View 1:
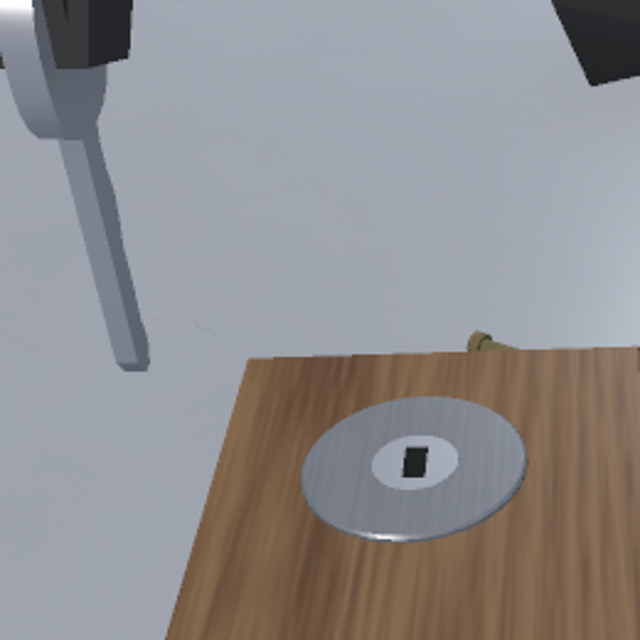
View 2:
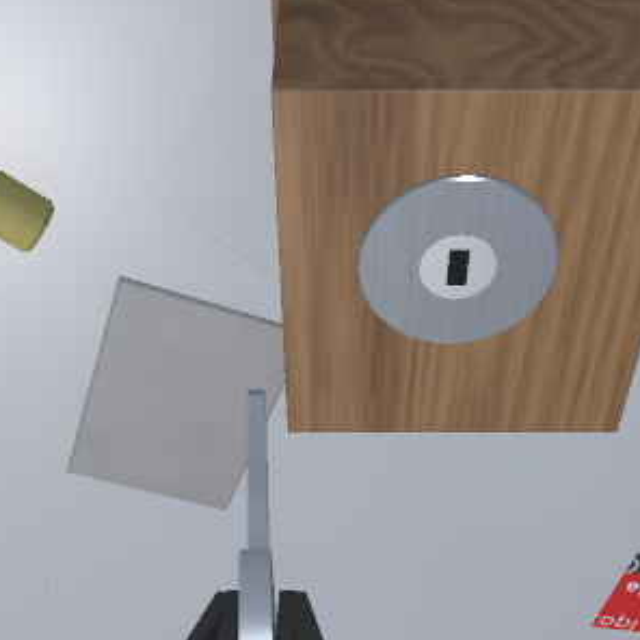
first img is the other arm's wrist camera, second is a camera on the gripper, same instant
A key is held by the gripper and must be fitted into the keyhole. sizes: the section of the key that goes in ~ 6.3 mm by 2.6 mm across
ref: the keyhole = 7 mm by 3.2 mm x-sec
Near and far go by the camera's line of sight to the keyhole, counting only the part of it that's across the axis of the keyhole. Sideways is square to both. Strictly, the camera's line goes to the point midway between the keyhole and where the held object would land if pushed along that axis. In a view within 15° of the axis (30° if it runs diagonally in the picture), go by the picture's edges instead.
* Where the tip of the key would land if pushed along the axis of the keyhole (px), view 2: [263, 299]
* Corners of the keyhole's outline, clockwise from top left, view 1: [405, 447], [428, 446], [424, 477], [401, 478]
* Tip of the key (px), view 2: [256, 393]
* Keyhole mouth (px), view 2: [457, 267]
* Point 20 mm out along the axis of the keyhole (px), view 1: [395, 349]
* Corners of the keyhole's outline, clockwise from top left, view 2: [449, 249], [470, 249], [466, 285], [445, 285]
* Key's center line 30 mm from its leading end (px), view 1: [84, 152]
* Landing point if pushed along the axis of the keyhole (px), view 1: [181, 499]
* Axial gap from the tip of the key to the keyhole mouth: 23 mm
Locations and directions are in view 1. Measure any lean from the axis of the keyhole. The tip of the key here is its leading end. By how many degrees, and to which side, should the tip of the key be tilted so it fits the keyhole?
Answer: 3.5° to the right
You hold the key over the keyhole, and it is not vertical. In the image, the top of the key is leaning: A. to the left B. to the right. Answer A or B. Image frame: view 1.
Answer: B
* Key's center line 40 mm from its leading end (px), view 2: [259, 615]
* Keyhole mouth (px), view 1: [415, 462]
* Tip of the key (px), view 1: [137, 367]
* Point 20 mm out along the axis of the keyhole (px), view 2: [469, 349]
